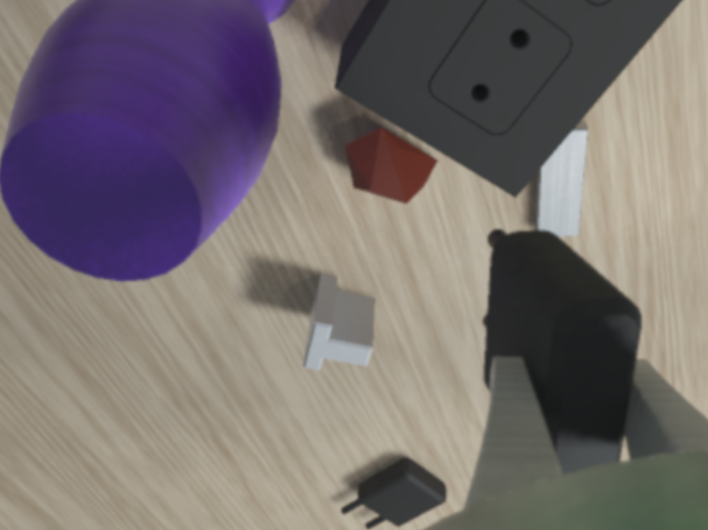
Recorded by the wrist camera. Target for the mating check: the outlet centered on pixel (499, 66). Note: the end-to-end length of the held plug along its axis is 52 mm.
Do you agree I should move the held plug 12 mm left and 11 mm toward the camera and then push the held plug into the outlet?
No. That move goes the wrong way. Tilt the held plug's tail end 14° left and 11° away from the camera, pivoting on its tip. Turn it 31° clockwise, as seen from its tail end. Shift the held plug 12 mm right and 11 mm toward the camera. Then push it straight in.
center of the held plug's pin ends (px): (493, 279)
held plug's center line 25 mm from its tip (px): (532, 329)
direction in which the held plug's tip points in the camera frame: [-0.22, -0.43, 0.88]
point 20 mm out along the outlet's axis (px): (506, 94)
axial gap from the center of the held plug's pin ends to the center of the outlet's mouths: 85 mm
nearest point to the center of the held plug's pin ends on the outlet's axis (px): (540, 224)
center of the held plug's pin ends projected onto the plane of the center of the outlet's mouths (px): (467, 112)
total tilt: 18°
